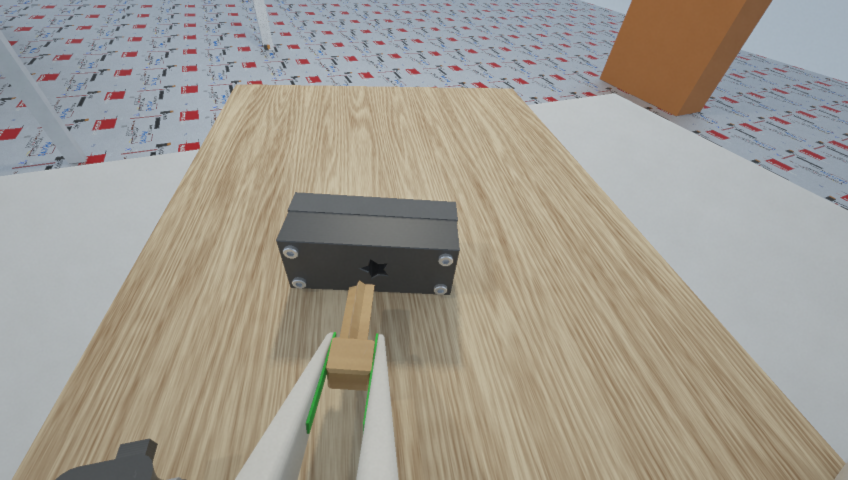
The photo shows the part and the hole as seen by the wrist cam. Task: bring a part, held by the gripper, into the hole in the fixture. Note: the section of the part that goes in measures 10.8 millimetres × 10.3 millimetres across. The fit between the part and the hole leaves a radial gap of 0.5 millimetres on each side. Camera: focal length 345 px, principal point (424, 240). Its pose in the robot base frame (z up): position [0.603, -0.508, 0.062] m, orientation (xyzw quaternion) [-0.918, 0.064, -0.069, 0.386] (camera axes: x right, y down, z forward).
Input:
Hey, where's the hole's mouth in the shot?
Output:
(375, 269)
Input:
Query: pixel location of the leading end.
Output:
(363, 287)
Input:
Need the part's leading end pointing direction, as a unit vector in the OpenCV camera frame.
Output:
[0.00, -0.70, 0.72]
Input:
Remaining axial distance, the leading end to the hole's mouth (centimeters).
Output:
1.2 cm
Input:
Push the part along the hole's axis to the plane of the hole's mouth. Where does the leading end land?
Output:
(366, 266)
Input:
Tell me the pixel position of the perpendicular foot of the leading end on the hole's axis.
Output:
(372, 290)
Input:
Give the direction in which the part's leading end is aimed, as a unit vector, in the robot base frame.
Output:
[0.17, 0.99, 0.00]
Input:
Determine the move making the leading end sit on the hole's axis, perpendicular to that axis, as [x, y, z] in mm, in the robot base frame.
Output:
[3.9, -0.7, -1.8]
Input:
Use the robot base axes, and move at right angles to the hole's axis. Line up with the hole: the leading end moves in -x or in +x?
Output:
+x
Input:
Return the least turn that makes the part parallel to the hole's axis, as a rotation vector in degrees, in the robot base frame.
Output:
[0, 0, 0]
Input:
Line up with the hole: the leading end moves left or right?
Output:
right
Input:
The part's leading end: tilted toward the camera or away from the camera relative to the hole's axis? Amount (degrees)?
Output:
0 degrees
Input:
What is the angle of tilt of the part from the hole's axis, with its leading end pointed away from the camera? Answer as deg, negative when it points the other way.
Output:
0
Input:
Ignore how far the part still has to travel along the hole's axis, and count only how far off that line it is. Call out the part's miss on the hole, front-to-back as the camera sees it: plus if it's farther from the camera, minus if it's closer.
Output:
-1 mm
